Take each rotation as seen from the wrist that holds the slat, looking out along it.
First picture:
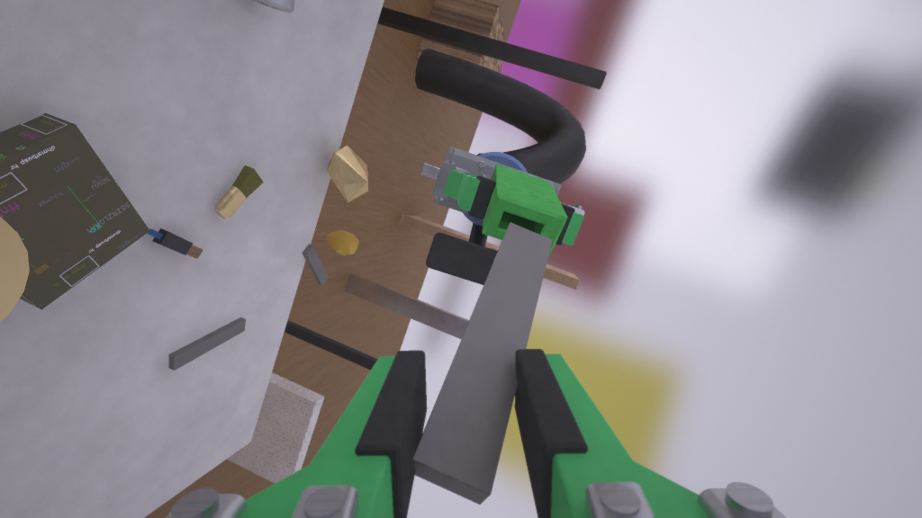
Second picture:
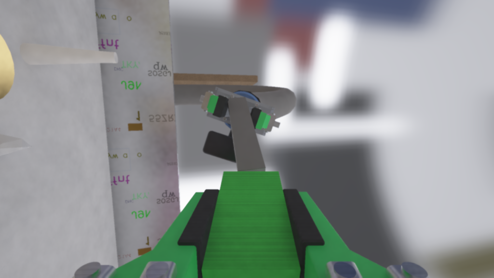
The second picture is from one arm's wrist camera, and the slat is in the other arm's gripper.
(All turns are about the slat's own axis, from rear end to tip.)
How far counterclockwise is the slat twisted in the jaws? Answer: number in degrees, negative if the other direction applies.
-17

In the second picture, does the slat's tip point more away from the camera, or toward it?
toward

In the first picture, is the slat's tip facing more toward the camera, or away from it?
away
